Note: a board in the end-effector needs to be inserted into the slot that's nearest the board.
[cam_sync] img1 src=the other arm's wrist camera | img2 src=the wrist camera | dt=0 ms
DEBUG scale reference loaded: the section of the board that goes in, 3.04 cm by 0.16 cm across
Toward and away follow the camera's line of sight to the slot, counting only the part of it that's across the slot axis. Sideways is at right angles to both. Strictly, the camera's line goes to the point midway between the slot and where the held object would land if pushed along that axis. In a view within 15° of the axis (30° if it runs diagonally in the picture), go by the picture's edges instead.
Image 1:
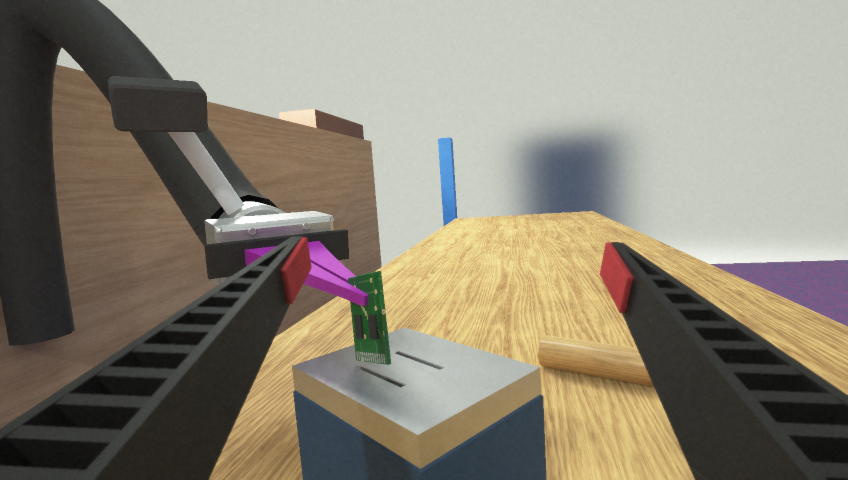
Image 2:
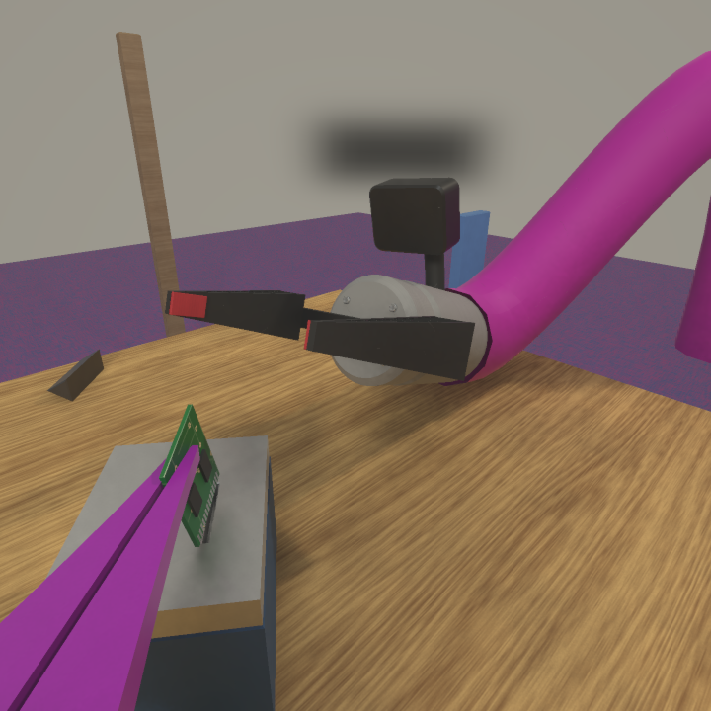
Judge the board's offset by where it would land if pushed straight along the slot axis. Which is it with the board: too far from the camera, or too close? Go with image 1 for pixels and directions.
Too far from the camera, 3 mm.

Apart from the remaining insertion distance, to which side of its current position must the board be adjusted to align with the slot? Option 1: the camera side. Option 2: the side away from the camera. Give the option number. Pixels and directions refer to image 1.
1

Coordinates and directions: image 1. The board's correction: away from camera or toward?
Toward the camera.

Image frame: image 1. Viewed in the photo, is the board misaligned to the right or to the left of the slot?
Left

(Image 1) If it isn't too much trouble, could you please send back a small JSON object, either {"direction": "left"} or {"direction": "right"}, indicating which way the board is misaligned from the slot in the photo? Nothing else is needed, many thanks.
{"direction": "left"}

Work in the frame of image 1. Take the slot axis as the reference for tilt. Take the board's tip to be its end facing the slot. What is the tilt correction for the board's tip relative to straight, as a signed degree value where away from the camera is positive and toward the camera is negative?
+14°

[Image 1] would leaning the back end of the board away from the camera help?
no
